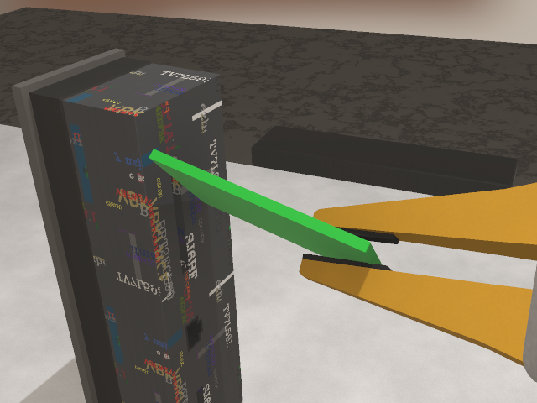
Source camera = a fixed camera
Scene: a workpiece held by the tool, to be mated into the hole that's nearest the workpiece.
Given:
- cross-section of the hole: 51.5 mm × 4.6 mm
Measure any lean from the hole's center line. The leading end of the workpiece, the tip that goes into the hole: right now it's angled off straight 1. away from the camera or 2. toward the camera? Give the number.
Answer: 2
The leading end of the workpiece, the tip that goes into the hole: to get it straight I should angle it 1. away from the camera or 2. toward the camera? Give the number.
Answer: 1
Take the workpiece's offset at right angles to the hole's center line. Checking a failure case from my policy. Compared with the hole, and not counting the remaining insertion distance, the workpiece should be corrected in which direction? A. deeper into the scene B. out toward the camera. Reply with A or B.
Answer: A
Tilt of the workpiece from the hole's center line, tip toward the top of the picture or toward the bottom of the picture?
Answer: Up
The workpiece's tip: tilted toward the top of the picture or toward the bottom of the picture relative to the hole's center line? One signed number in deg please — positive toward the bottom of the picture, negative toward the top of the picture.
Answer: -8
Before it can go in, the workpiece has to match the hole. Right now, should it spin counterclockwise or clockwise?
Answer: clockwise
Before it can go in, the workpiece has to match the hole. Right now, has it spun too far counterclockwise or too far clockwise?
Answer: counterclockwise
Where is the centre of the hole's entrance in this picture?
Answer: [179, 217]
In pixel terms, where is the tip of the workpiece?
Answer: [180, 178]
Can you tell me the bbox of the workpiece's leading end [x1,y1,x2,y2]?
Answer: [148, 148, 207, 202]
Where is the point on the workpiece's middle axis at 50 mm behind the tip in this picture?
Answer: [297, 229]
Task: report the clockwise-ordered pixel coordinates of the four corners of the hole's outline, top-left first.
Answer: [168, 159], [176, 154], [189, 268], [182, 274]
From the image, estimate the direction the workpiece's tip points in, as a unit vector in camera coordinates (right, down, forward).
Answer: [-0.85, -0.37, 0.38]
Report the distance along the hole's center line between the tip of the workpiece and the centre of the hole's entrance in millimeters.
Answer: 3.4 mm
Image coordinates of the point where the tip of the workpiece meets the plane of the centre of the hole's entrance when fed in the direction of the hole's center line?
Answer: [173, 176]
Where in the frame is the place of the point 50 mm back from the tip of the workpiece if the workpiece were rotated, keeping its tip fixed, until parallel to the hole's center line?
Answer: [298, 209]
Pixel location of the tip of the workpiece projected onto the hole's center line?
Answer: [186, 219]
